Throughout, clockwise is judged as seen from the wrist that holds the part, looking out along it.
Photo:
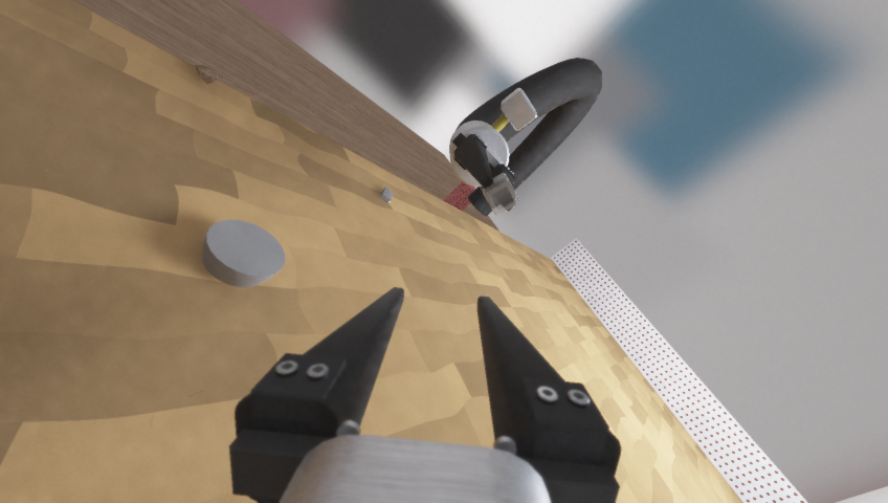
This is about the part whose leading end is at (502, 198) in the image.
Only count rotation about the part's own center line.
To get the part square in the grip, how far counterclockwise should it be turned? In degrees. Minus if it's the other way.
-15
